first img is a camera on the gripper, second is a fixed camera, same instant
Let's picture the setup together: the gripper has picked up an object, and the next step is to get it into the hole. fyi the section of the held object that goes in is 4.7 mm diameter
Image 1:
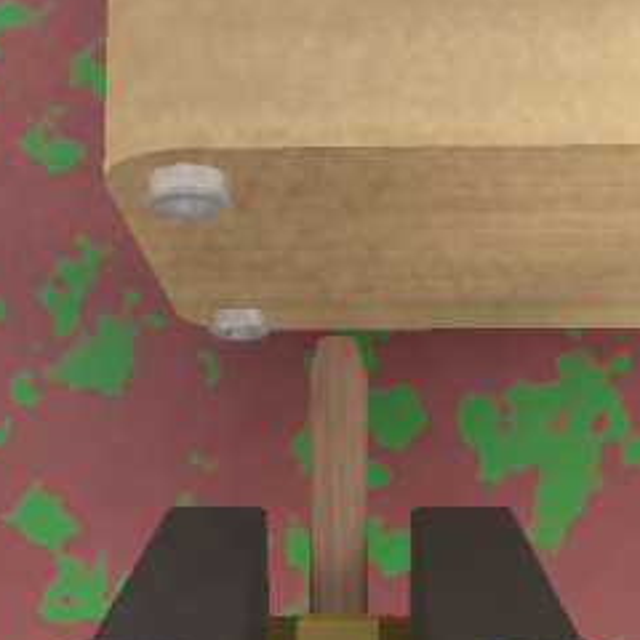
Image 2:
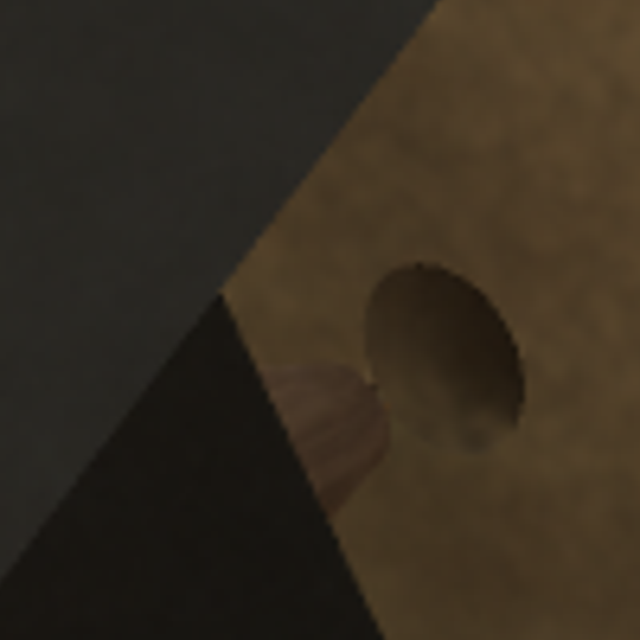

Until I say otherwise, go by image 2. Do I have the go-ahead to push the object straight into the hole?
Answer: Yes. It's lined up and straight, so guide it straight in.
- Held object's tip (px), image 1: (337, 339)
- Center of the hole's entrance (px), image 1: (337, 288)
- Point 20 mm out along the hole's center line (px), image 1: (337, 525)
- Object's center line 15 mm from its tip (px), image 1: (338, 518)
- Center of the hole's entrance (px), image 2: (443, 360)
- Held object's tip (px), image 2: (343, 416)
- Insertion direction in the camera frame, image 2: [0.51, -0.40, 0.76]
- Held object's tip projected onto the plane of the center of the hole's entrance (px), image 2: (444, 362)
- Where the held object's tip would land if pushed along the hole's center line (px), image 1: (337, 288)
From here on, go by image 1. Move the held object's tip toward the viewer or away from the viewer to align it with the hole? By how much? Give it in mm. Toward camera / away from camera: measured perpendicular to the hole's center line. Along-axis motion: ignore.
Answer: 0.1 mm toward
